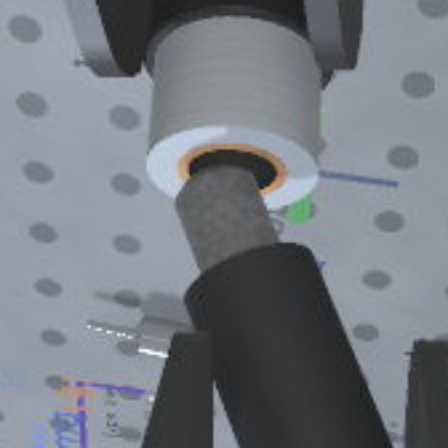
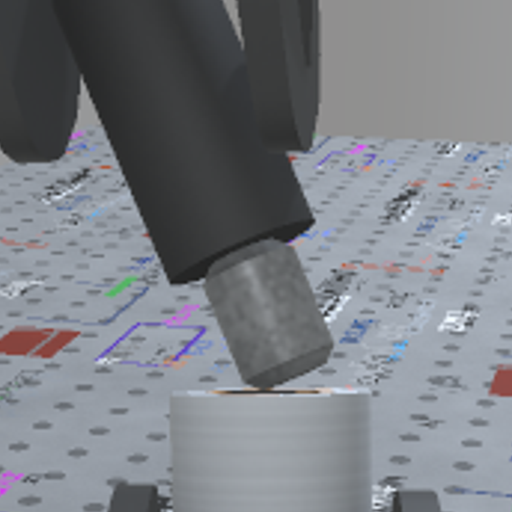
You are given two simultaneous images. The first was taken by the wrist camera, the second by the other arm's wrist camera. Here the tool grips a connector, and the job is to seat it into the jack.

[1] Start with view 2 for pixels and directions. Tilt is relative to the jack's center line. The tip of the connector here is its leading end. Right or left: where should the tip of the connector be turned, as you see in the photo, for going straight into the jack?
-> left
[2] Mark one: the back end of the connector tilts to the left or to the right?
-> left
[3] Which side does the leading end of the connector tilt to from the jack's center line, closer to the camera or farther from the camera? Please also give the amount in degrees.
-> 5° closer
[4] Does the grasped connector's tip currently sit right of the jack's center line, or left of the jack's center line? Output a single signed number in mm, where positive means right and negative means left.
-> 3
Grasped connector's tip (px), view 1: [210, 181]
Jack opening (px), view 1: [232, 171]
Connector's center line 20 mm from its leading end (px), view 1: [266, 323]
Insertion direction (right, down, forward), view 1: [0.04, -0.94, 0.33]
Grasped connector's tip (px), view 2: [294, 377]
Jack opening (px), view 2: [270, 392]
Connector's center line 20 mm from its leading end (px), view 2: [219, 200]
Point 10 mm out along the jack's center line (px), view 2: [269, 296]
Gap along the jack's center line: 2 mm
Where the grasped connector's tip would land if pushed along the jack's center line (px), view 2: [294, 391]
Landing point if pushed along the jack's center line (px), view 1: [211, 170]
